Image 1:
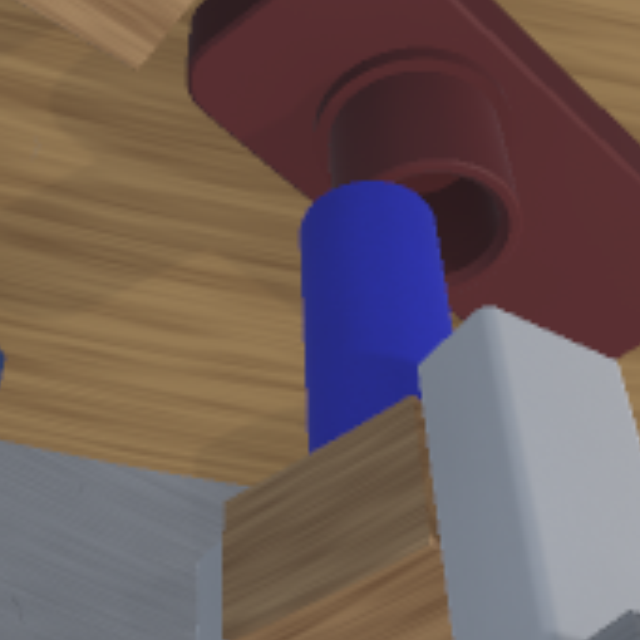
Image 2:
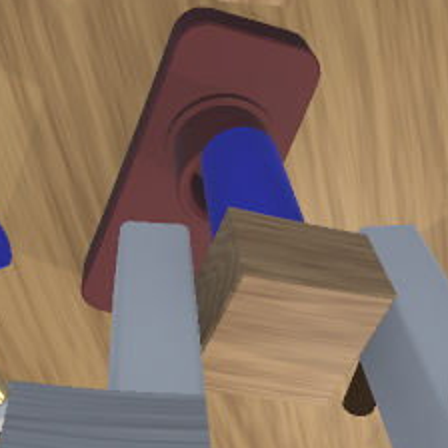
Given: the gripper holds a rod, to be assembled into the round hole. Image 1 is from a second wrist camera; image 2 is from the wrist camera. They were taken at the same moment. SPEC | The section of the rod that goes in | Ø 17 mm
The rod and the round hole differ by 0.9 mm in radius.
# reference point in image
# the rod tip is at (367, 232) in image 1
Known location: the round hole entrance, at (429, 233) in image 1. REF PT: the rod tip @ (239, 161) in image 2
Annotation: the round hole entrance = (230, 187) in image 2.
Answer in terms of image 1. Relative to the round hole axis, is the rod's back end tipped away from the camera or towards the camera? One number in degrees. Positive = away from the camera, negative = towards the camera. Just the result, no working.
0
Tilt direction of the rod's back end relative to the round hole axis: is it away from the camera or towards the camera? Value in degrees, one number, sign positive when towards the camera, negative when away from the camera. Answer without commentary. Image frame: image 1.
0
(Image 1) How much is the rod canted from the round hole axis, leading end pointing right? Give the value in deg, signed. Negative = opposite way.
0
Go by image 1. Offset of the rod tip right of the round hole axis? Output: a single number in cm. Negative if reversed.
-0.78
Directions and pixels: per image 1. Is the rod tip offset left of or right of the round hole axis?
Left
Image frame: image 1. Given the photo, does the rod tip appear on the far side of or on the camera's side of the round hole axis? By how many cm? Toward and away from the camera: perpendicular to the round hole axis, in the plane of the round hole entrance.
Camera's side, 0.69 cm
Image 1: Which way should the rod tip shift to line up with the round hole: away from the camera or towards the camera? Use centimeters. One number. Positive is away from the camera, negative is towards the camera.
+0.69
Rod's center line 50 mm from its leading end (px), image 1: (401, 558)
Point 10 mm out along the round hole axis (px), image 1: (437, 285)
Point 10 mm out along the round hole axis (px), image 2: (236, 210)
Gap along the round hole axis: 0.58 cm
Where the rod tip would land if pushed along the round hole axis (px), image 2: (236, 148)
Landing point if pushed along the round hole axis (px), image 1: (364, 202)
